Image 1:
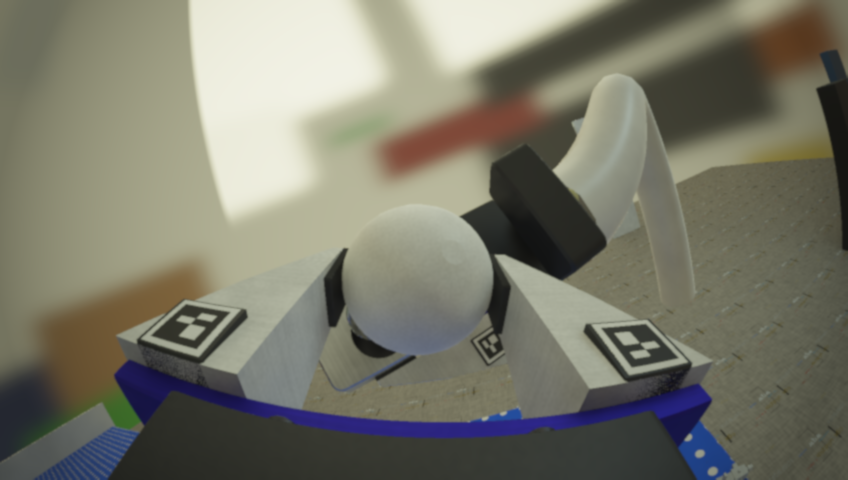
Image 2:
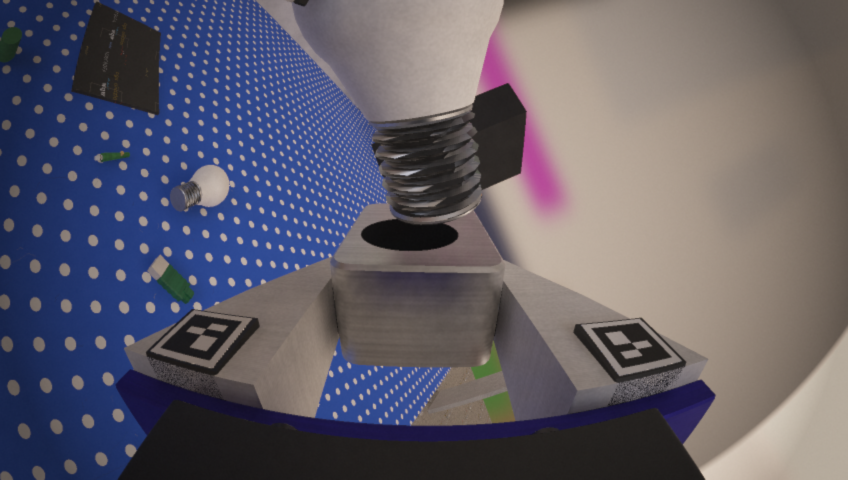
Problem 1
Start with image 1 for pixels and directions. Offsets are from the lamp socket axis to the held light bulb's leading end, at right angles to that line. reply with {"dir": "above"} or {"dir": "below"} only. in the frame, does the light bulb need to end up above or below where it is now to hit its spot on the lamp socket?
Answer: {"dir": "below"}
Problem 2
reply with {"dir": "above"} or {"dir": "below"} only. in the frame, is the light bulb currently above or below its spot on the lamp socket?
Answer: {"dir": "above"}
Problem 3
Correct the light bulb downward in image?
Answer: Yes
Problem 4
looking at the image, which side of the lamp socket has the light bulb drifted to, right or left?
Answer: left
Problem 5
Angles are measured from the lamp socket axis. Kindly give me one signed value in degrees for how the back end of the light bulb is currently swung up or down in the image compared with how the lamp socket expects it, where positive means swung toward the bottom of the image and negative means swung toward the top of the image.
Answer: +2°
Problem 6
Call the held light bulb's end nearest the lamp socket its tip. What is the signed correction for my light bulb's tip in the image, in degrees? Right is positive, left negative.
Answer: 17°
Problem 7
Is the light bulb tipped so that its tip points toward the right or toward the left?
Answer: Its tip points toward the left.
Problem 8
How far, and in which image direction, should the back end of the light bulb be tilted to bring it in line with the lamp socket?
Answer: 17° to the left
